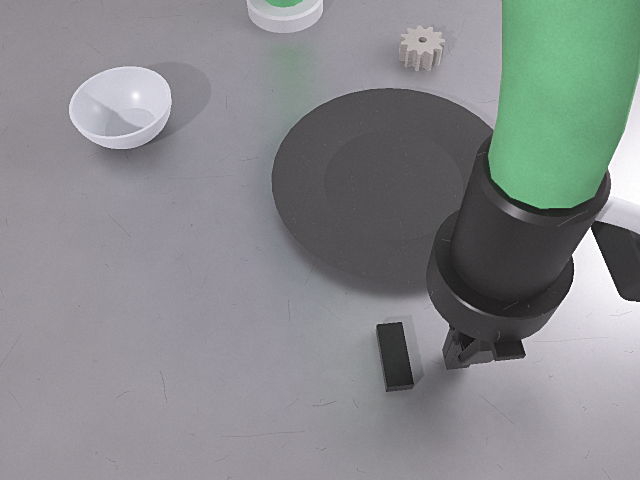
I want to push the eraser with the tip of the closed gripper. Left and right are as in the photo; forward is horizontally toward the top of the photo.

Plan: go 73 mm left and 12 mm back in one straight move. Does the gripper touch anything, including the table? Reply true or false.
true
